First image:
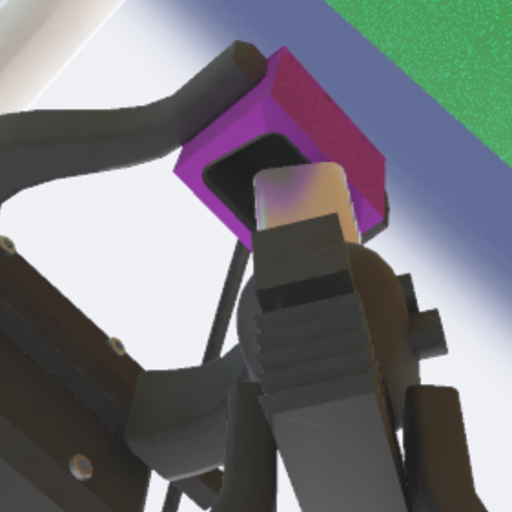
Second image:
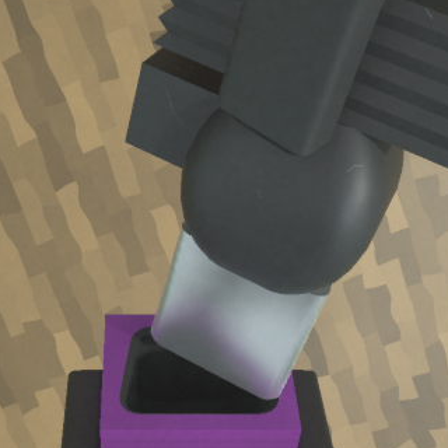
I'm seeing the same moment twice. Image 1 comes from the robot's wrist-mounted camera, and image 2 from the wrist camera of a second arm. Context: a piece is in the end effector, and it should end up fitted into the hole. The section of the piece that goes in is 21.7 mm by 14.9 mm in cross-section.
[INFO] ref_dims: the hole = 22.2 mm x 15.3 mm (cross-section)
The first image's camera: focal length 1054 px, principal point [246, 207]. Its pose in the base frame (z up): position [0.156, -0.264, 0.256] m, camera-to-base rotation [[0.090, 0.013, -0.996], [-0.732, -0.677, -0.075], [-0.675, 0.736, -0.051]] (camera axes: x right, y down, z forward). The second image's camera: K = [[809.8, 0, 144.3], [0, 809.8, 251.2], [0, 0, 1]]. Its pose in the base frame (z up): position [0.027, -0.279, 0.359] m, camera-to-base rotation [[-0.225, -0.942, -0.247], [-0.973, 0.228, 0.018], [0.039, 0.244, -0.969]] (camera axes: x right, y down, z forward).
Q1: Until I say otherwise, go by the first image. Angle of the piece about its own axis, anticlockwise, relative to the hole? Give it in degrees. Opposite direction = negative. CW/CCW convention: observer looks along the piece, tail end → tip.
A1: -28

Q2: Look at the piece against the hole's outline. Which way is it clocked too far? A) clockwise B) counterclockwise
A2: A

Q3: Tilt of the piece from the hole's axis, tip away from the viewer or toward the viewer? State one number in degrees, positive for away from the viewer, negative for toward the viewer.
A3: -5

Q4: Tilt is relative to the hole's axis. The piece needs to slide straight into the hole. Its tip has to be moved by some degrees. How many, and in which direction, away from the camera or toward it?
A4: 5 degrees, away from the camera.

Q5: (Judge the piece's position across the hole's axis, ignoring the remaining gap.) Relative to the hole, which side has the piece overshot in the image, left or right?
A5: Right

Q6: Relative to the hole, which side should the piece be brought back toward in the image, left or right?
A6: Left

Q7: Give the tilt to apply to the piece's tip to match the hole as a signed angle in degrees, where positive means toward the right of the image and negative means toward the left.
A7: +11°

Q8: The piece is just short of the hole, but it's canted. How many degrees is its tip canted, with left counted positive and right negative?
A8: +11°

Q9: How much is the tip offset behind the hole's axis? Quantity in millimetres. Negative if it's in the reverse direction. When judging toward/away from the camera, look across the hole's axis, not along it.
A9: 0.6

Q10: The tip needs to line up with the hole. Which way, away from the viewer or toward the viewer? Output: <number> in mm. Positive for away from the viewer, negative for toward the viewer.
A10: -0.6

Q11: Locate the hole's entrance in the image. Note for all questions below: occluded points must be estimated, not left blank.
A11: [277, 195]

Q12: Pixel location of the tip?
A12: [308, 210]

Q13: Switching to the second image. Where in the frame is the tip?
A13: [226, 343]

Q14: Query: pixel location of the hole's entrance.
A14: [197, 368]

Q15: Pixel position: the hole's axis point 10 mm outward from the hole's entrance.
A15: [200, 326]

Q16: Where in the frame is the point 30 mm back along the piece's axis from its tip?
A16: [285, 192]

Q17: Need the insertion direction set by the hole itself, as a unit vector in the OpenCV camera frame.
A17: [0.00, 0.72, 0.69]

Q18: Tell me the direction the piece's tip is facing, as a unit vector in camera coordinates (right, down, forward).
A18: [-0.20, 0.74, 0.64]

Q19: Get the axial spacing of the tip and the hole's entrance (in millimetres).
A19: 2.2 mm

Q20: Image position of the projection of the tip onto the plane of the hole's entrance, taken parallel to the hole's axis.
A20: [225, 352]

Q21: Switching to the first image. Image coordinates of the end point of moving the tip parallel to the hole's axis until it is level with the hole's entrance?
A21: [309, 204]
